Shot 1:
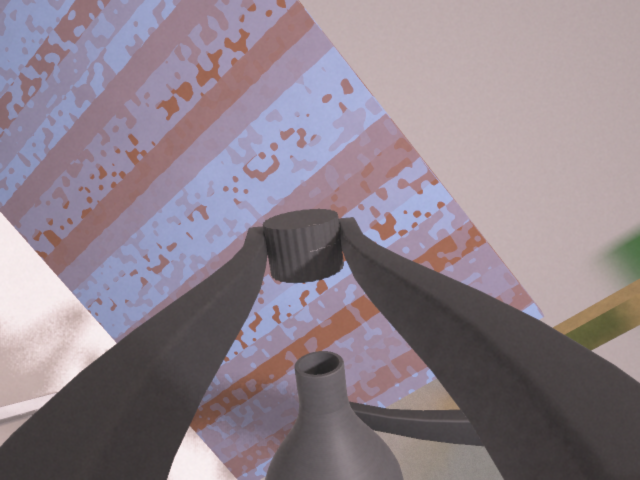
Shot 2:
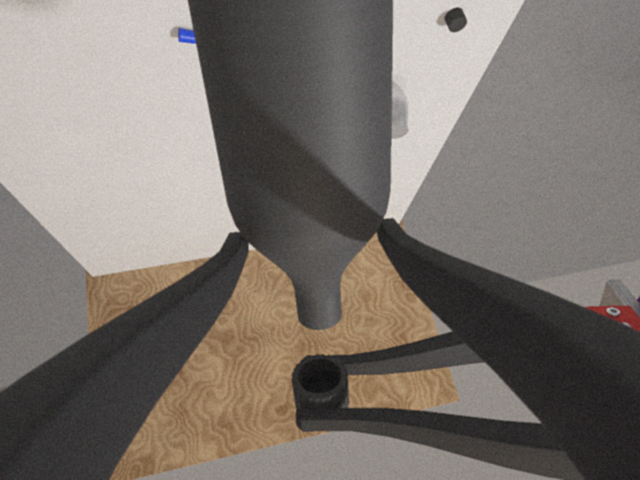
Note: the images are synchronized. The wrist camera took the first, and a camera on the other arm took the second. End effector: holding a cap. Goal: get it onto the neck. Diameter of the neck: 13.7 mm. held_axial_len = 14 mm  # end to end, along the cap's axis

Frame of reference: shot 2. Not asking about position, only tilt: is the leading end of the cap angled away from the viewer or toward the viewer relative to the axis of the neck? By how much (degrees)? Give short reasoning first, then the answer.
Leading end at (319,375)
10 mm back along its center line: (321,394)
If it were straight, that would be at (321,395)
The difference has a component of 0.5 px away from the viewer
At about 2.31 px/mm, that's 0.5 / 2.31 = 0.2 mm
Its back end leans asin(0.2 / 10) = 1° that way, so its leading end points toward the viewer
=> Toward, 1°
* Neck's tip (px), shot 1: (318,363)
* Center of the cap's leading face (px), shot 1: (307,269)
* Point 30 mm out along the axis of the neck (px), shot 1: (306,260)
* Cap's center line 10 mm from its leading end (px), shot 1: (302,232)
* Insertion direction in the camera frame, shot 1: [0.10, 0.95, 0.29]
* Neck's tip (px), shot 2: (319,315)
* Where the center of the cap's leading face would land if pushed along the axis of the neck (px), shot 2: (313,315)
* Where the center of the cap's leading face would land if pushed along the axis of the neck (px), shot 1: (318,359)
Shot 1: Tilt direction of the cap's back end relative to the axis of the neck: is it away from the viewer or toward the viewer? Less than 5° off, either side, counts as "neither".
neither
